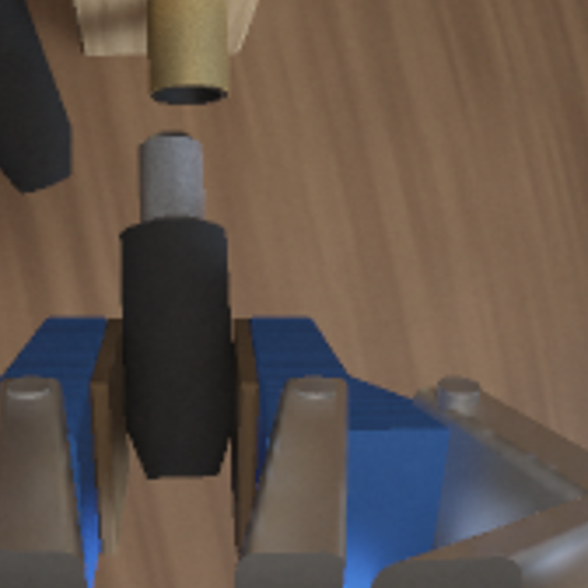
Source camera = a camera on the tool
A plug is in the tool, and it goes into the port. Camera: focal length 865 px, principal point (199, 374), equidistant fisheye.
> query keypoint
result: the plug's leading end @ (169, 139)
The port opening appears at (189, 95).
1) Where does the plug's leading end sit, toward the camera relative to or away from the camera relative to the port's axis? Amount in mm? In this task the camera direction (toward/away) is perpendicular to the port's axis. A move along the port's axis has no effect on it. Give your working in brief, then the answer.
Tip at (169, 139), port at (189, 95)
Gap along the axis ≈ 7.3 mm
Pushed straight in, it lands at (168, 89)
Its miss has a component of 6.2 px toward the camera
Scale that way ≈ 1.84 px/mm
Offset = 6.2 / 1.84 = 3.4 mm
=> Toward, 3.4 mm
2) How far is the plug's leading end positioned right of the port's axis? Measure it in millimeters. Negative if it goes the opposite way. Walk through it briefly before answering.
Tip at (169, 139), port at (189, 95)
Gap along the axis ≈ 7.3 mm
Pushed straight in, it lands at (168, 89)
Its miss has a component of 20.9 px left
Scale that way ≈ 7.0 px/mm
Offset = 20.9 / 7.0 = 3.0 mm
=> -3.0
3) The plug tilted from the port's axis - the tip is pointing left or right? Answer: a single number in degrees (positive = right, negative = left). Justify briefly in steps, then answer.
Tip at (169, 139)
30 mm back along its center line: (177, 351)
If it were straight, that would be at (175, 353)
The difference has a component of 2.6 px right
At about 7.39 px/mm, that's 2.6 / 7.39 = 0.4 mm
Its back end leans asin(0.4 / 30) = 1° that way, so its tip points left
=> -1
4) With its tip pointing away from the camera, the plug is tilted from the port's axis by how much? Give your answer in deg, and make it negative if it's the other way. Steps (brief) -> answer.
If it were straight, the plug would be seen about 78° from end-on
It's seen about 68° from end-on
Its back end leans 78 - 68 = 10° toward the camera, so its tip points away from the camera
=> 10
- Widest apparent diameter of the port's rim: 64 px
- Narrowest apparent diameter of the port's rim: 17 px
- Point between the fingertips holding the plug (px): (179, 395)
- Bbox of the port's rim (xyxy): [157, 86, 221, 103]
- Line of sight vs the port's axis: 75 degrees
